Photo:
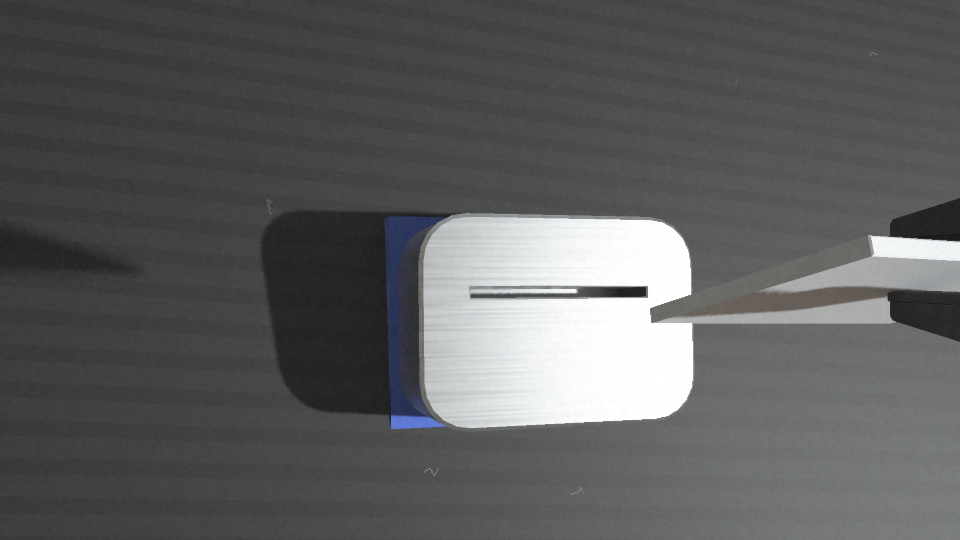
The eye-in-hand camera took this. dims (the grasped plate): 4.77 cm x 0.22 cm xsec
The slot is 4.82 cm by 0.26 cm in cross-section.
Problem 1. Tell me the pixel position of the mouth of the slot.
(561, 292)
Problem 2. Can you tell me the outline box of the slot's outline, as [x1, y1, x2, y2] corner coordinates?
[470, 286, 646, 298]
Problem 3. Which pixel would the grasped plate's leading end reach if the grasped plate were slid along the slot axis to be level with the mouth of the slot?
(561, 317)
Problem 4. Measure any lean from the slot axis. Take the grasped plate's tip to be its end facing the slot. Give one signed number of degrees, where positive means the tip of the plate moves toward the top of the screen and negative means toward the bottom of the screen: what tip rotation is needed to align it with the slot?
10.6
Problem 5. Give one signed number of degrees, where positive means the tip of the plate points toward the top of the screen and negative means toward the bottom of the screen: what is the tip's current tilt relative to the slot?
-10.6
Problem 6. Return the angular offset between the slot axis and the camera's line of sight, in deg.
21.2
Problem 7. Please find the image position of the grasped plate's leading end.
(778, 316)
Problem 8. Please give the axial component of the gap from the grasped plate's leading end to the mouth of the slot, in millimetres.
90
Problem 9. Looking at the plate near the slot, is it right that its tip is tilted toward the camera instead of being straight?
Yes
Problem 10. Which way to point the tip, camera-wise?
Away from the camera.
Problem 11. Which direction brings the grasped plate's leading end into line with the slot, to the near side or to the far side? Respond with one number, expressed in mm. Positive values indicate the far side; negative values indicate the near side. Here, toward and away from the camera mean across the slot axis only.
0
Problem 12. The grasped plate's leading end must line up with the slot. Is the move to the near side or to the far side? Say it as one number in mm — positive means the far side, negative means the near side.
0
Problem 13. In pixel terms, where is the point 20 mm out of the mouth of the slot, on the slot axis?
(592, 289)
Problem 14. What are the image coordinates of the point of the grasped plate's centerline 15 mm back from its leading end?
(860, 295)
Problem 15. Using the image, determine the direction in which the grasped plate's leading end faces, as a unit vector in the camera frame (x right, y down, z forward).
[-0.43, 0.24, 0.87]
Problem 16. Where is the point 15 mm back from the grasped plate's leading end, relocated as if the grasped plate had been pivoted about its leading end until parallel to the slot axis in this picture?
(847, 316)
